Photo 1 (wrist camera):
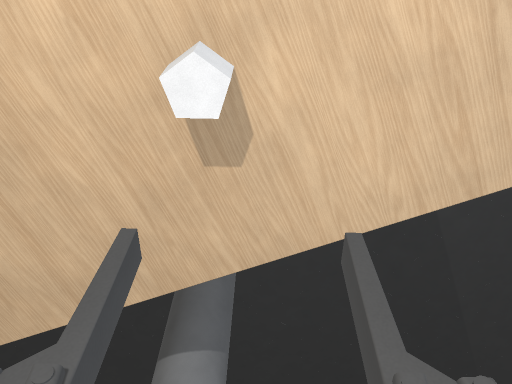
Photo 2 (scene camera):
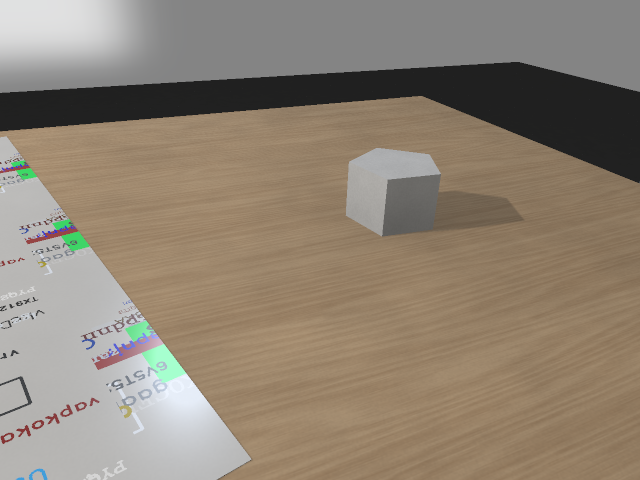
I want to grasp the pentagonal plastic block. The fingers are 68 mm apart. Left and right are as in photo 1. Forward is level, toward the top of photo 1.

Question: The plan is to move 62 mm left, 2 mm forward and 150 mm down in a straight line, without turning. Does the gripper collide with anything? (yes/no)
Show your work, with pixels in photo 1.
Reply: Path of the gripper's tip: (240, 246) to (154, 94)
Height above the table: 152 mm to 2 mm
After 136 mm, a finger hits the pentagonal plastic block at (220, 98).
Answer: yes
